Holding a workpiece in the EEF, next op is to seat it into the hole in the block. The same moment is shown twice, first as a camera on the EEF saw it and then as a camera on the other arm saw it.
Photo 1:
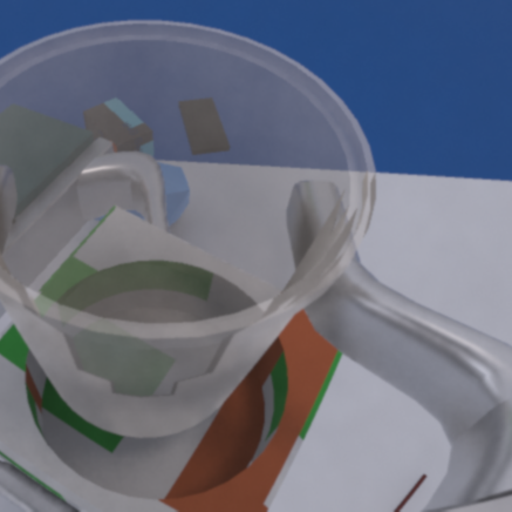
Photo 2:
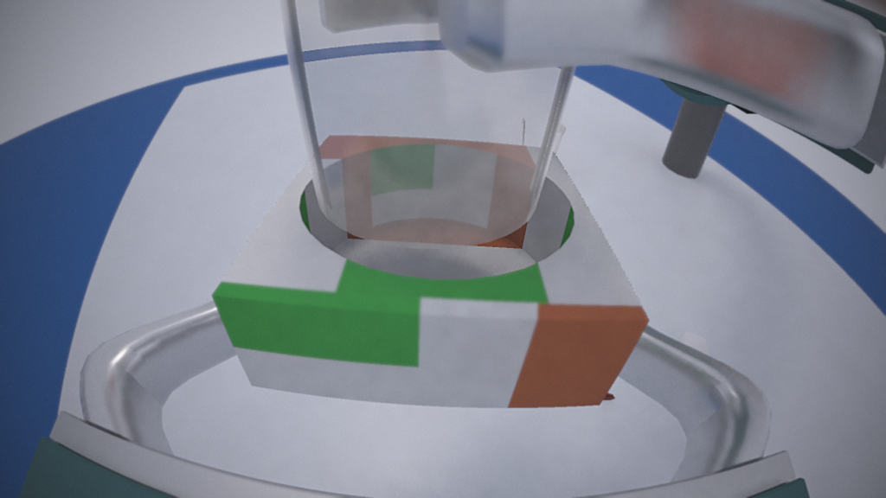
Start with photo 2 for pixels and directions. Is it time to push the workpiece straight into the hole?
Yes. It's lined up and straight, so guide it straight in.
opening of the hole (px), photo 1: (157, 368)
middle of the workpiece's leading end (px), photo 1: (143, 343)
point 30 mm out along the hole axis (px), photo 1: (166, 290)
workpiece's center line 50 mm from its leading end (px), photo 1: (155, 154)
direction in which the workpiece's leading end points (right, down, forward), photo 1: [-0.06, 0.70, 0.71]
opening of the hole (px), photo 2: (438, 191)
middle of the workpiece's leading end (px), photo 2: (427, 185)
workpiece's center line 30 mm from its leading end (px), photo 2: (433, 9)
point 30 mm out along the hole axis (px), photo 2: (448, 29)
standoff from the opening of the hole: 3 mm
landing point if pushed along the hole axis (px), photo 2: (426, 201)
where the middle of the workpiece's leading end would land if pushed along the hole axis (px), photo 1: (143, 350)
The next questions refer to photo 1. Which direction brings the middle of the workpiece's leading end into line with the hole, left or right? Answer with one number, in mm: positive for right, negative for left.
3
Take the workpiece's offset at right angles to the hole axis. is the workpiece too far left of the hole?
yes
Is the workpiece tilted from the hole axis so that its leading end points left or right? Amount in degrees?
0°
